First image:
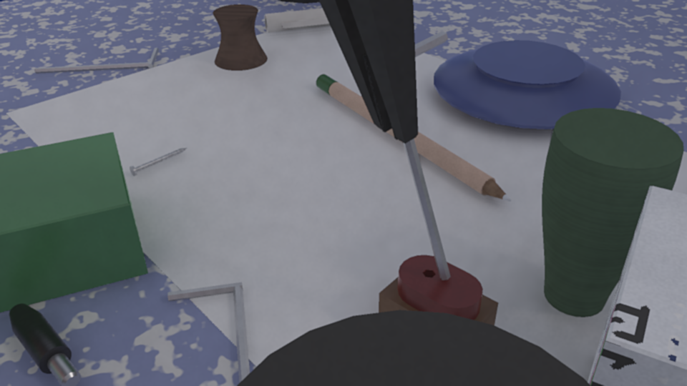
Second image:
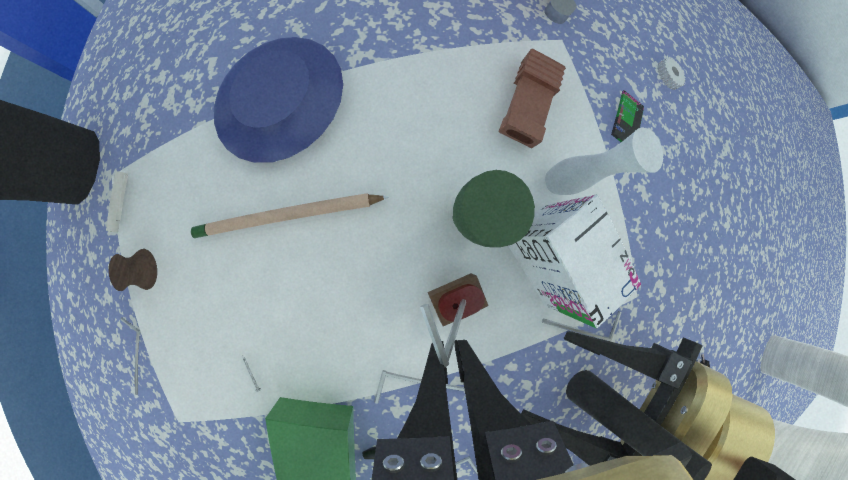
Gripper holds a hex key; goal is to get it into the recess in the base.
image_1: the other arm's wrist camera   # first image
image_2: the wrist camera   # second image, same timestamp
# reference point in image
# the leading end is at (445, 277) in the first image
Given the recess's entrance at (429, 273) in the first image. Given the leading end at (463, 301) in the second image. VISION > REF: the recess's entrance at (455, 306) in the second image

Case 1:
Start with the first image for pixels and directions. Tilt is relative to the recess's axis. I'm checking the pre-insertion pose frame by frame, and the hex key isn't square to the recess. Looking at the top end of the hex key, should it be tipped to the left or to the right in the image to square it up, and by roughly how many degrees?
To the right, about 18°
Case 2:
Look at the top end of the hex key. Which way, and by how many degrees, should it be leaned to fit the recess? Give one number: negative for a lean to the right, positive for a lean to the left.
-18°
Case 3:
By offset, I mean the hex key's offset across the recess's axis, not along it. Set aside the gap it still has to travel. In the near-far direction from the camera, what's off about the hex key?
It's too near the camera.
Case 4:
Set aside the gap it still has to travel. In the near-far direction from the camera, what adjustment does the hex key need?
Move it farther from the camera.
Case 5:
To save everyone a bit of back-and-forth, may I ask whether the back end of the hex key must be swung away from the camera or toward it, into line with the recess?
Toward
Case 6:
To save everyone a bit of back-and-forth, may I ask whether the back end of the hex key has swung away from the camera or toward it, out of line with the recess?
Away
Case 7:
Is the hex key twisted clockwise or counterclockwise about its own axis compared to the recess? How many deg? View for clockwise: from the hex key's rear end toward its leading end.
Unclear from this view: somewhere between 22 degrees clockwise and 11 degrees counterclockwise. I'd look again from closer, or from another side.
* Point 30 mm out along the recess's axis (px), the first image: (436, 189)
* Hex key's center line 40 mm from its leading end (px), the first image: (411, 153)
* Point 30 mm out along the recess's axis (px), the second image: (467, 319)
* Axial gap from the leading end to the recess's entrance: 0.6 mm
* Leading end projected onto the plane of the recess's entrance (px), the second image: (463, 301)
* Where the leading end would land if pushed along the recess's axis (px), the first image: (445, 279)
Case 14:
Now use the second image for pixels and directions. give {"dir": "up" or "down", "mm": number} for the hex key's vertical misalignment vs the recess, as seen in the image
{"dir": "up", "mm": 2.8}
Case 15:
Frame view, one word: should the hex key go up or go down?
down
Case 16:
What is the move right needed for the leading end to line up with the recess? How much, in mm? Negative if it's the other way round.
-4.3
